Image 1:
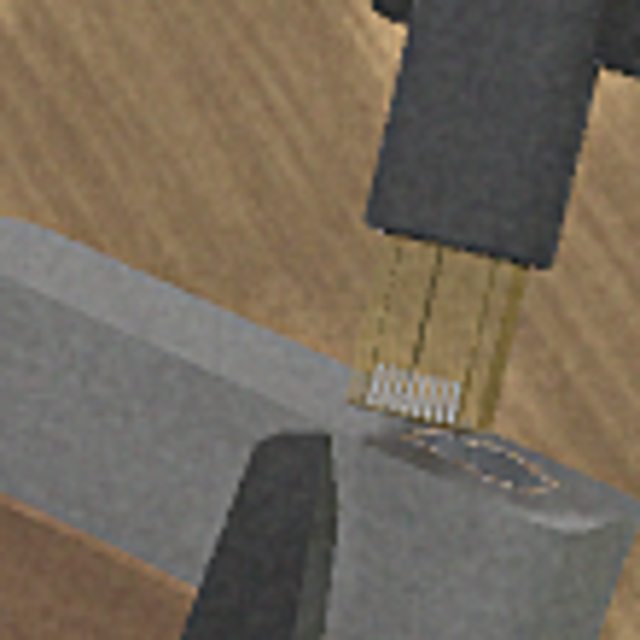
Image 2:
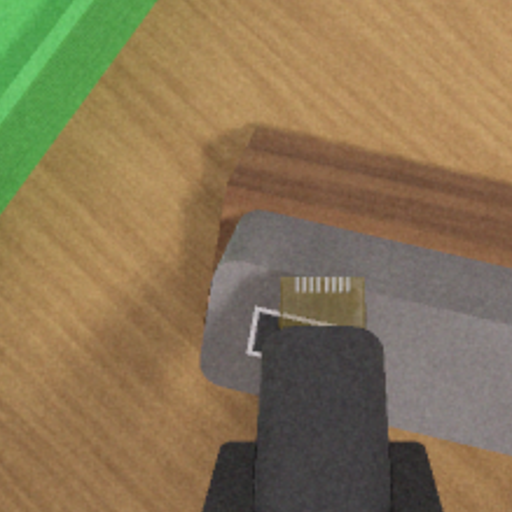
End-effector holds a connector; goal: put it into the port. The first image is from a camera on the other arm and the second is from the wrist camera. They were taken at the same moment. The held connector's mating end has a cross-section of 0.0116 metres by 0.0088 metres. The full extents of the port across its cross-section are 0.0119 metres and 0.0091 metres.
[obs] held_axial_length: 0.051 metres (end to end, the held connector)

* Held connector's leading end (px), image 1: (418, 419)
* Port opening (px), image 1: (482, 461)
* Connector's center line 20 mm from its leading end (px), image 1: (471, 191)
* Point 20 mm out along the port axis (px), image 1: (555, 252)
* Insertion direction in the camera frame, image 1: [-0.34, 0.92, 0.20]
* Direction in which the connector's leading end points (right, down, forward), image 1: [-0.23, 0.97, 0.02]
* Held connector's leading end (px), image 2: (322, 294)
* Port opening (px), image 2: (294, 340)
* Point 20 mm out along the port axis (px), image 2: (271, 411)
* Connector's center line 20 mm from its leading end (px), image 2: (322, 386)
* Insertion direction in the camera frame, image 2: [0.14, -0.54, 0.83]
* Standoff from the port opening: 3.8 mm
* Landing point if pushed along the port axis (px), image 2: (326, 282)
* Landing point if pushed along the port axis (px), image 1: (404, 460)
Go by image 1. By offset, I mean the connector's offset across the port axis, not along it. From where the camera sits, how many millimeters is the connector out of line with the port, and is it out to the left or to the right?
6.5 mm, to the left
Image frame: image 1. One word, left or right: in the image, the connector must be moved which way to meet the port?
right
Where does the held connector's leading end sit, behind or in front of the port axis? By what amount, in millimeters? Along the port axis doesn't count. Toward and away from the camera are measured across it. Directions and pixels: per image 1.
8.8 mm in front
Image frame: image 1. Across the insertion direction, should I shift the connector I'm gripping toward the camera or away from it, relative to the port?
I should shift it away from the camera.
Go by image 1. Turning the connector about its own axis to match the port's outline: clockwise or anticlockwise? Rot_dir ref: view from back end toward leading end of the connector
Clockwise
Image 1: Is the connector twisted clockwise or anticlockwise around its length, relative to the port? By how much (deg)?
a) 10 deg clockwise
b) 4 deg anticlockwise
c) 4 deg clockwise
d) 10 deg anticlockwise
d
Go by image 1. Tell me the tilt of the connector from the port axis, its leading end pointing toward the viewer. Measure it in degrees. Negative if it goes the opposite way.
+11
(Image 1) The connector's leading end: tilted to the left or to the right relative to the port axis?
Right
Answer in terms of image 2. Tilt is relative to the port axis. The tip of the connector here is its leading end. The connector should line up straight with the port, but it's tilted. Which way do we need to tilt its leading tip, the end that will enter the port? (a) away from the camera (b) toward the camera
a
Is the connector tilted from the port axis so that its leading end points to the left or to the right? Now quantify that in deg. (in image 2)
10 deg left
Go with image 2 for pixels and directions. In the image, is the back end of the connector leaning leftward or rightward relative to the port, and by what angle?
Rightward, 10°
